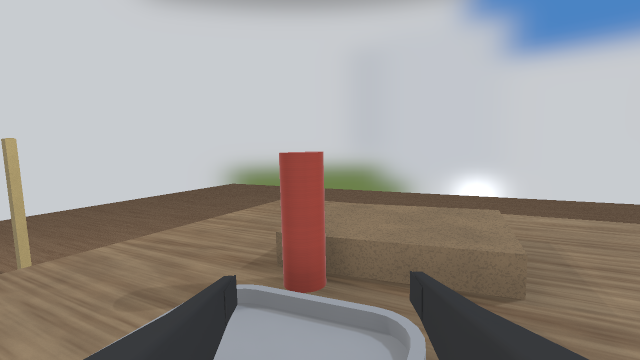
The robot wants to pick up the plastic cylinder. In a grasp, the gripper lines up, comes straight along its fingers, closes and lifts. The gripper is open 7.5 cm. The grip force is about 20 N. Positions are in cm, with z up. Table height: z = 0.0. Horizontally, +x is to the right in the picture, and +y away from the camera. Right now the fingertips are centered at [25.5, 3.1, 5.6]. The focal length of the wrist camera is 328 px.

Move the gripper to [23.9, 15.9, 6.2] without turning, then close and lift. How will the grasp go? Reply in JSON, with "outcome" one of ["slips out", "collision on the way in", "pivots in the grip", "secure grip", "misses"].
{"outcome": "secure grip"}
